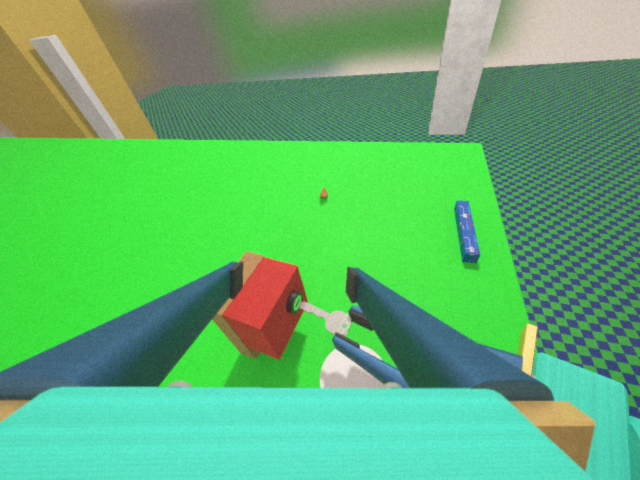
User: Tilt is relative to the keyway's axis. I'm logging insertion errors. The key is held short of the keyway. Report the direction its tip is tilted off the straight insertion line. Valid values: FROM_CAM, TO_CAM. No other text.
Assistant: FROM_CAM
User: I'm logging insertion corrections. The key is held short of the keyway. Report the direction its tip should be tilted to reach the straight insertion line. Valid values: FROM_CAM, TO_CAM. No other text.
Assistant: TO_CAM
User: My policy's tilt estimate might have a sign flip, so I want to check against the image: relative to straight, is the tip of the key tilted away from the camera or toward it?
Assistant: The tip is tilted away from the camera.
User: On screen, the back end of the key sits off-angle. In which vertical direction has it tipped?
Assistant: Down
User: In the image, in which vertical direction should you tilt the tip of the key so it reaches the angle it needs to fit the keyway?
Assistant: Down
